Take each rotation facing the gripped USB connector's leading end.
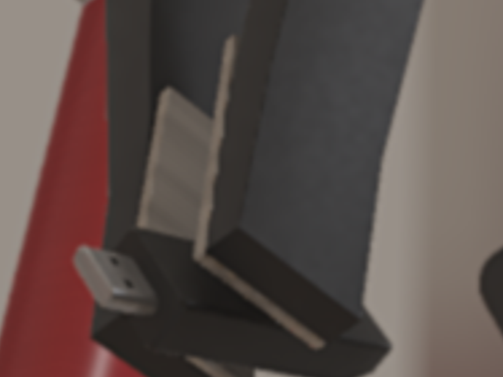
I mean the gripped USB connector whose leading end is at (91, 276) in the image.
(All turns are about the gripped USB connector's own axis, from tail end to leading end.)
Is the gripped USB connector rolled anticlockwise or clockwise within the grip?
Anticlockwise
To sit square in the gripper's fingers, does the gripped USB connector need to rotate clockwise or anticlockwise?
Clockwise
